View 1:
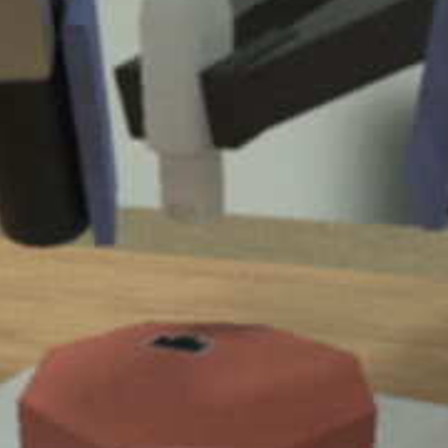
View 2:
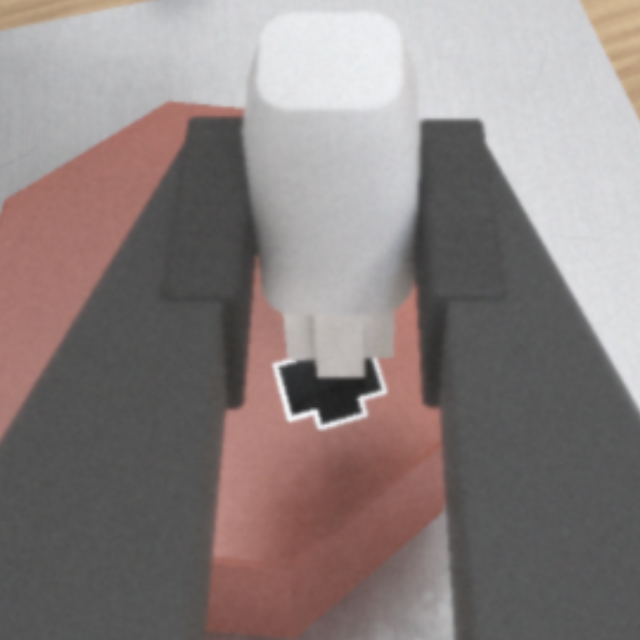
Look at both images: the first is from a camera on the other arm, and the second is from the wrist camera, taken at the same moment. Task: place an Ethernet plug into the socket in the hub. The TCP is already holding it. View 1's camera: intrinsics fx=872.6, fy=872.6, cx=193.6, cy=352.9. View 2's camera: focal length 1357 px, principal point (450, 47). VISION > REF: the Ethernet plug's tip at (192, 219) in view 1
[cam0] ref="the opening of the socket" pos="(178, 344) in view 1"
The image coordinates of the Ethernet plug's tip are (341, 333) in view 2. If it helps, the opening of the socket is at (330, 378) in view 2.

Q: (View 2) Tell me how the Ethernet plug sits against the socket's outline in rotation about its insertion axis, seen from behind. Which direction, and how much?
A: Clockwise, 16 degrees
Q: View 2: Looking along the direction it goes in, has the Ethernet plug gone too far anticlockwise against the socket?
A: No
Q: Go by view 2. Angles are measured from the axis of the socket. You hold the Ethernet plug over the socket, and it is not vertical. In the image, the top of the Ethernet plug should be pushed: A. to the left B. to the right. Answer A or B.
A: B
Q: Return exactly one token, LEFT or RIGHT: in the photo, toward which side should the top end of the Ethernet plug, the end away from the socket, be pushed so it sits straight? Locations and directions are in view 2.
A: RIGHT
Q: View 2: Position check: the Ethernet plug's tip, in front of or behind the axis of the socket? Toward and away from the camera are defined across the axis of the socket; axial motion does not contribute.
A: in front
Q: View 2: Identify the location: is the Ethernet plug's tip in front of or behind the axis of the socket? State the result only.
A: in front
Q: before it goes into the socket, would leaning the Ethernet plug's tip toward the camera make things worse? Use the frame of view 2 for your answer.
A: yes
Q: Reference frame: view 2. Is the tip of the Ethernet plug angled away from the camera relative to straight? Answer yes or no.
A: no
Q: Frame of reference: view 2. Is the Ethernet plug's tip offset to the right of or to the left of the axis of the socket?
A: right
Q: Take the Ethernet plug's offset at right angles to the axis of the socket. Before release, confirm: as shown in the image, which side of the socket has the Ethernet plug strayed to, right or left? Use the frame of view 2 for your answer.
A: Right
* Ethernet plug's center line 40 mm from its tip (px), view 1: (185, 14)
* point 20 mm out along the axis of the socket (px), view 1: (178, 252)
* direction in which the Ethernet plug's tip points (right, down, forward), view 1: [0.03, 0.90, 0.43]
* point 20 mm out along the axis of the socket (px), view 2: (330, 309)
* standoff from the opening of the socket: 25.9 mm
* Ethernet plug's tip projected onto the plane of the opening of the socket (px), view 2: (339, 422)
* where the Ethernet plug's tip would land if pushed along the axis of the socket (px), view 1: (192, 336)
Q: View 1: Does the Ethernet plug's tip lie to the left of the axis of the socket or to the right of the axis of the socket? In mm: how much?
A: right, 3.0 mm
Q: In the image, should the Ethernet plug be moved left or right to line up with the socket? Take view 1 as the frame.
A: Left
